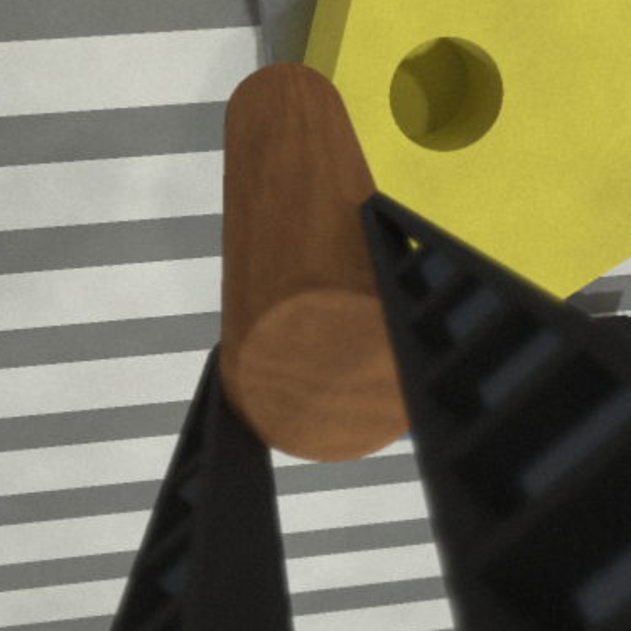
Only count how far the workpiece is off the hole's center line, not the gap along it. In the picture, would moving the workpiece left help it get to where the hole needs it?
No
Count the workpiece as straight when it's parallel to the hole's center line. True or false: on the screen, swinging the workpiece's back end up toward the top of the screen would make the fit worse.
False
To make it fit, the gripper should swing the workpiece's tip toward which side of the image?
Left
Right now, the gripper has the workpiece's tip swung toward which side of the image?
Right
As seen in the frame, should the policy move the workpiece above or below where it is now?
Above
